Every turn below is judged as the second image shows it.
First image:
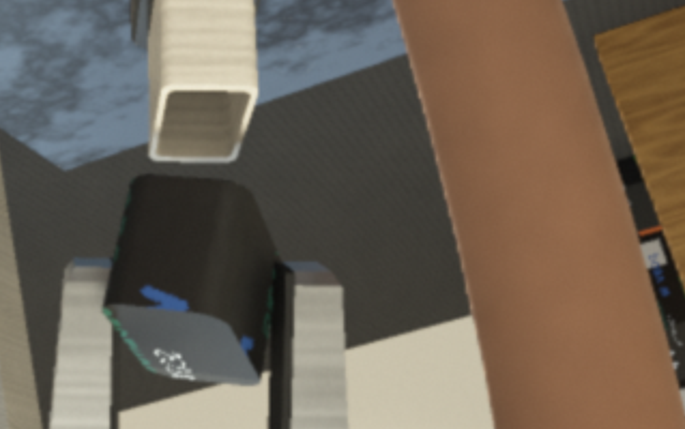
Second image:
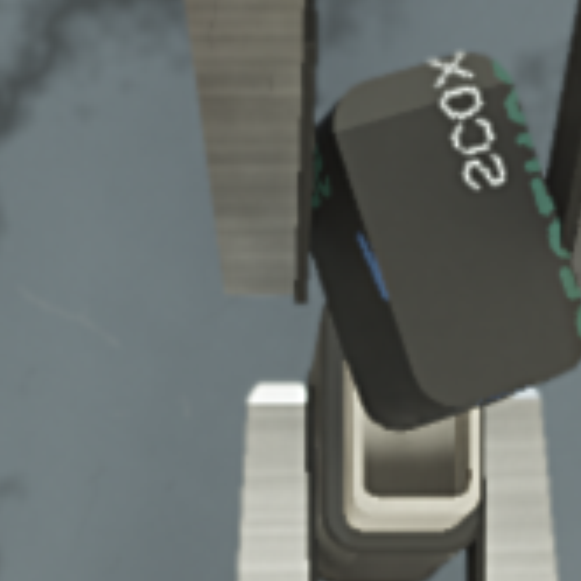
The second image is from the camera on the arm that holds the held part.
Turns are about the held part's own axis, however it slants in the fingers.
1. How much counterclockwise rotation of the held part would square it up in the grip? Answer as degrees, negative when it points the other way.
-19
